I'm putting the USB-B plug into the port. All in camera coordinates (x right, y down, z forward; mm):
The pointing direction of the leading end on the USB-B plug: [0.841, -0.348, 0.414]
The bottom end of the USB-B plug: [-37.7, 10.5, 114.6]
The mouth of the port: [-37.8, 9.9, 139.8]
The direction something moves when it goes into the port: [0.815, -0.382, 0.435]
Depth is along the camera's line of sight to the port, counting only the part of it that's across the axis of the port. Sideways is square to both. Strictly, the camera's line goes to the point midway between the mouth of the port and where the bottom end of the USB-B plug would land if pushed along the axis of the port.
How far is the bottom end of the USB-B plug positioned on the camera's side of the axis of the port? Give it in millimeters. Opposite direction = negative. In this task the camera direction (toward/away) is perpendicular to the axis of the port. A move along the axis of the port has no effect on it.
23

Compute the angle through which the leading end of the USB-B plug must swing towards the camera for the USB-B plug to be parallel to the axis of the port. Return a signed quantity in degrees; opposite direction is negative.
-1

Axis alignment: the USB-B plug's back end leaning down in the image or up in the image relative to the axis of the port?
Up

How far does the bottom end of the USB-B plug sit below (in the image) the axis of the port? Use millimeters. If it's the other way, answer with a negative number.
-1
